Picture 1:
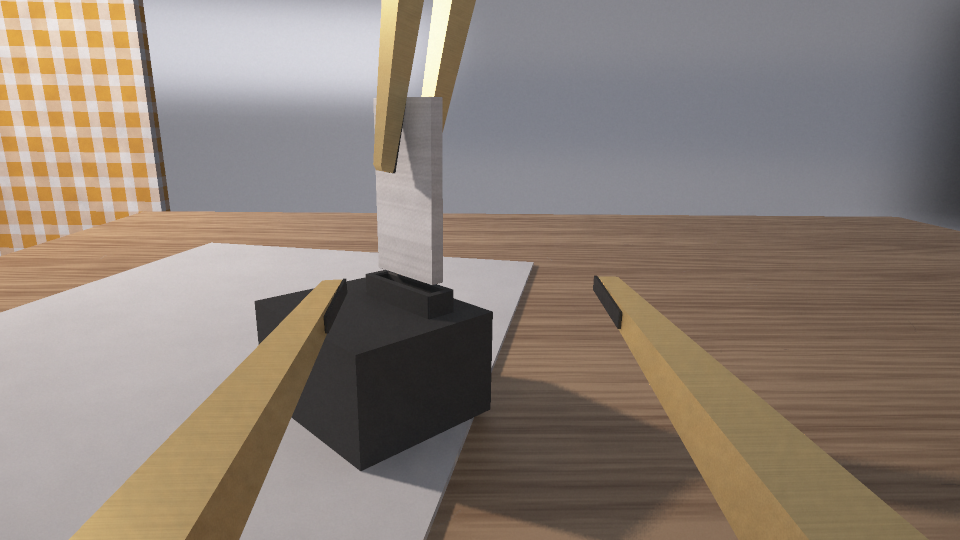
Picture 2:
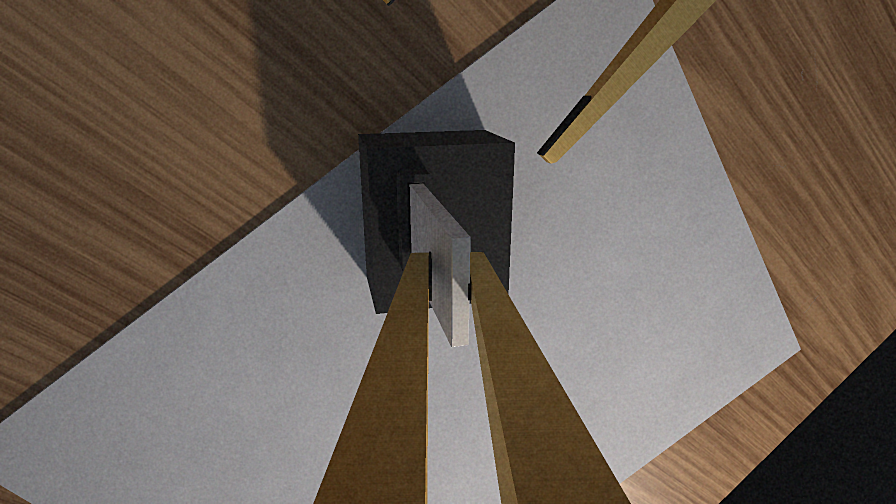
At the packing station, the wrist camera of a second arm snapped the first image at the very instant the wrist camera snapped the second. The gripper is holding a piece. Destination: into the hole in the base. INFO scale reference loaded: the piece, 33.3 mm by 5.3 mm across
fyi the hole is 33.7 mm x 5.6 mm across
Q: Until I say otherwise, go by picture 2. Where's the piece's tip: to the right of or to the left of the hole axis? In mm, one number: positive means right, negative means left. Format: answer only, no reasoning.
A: 0
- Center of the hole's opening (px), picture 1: x=407, y=281
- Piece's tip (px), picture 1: x=409, y=275
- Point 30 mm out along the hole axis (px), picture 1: x=406, y=204
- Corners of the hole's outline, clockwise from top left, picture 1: x=376, y=274, x=387, y=271, x=441, y=289, x=429, y=292
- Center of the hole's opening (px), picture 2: x=416, y=224
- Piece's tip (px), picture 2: x=417, y=225
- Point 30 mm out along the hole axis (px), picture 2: x=432, y=250
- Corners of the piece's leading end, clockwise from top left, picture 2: x=409, y=184, x=423, y=183, x=424, y=264, x=411, y=265
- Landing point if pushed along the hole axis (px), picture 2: x=416, y=223
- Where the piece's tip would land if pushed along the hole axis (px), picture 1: x=409, y=281
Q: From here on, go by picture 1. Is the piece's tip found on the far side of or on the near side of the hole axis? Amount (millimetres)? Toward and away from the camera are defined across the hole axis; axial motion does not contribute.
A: 0 mm
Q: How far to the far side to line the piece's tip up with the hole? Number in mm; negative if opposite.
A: 0
